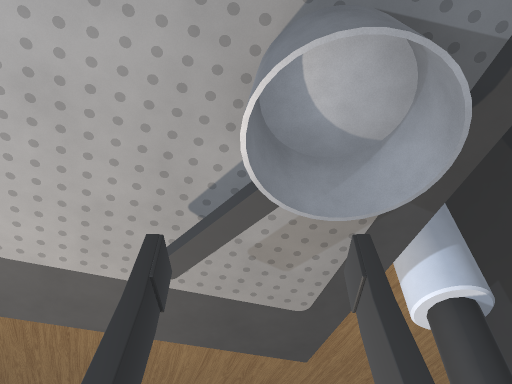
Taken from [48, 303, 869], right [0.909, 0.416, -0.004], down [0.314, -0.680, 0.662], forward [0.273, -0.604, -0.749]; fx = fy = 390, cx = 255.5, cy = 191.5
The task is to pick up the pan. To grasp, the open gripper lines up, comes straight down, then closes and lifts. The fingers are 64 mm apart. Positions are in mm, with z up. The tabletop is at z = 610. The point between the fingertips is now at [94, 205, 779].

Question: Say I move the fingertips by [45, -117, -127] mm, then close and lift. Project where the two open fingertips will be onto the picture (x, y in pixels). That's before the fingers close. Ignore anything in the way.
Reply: [208, 231] and [287, 231]

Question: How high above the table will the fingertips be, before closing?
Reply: 43 mm

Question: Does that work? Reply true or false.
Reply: false

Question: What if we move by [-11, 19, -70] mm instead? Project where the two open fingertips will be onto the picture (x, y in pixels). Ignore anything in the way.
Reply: [183, 103] and [324, 103]

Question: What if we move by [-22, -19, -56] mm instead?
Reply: [132, 174] and [266, 174]
